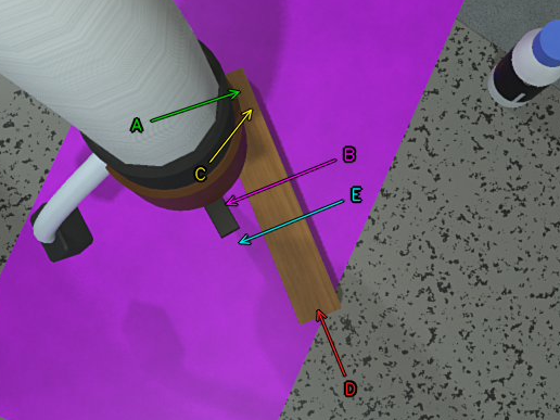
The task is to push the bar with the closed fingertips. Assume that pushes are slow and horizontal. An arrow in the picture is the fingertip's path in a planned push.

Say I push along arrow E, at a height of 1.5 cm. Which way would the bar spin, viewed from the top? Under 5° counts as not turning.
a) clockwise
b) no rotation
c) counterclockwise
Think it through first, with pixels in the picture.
The push goes from (342, 201) to (240, 242).
In the picture, it goes mostly left.
The center of mass is at (271, 196).
The push's line passes below the center of mass.
Pushing left, below the center of mass, turns it clockwise.
Answer: a
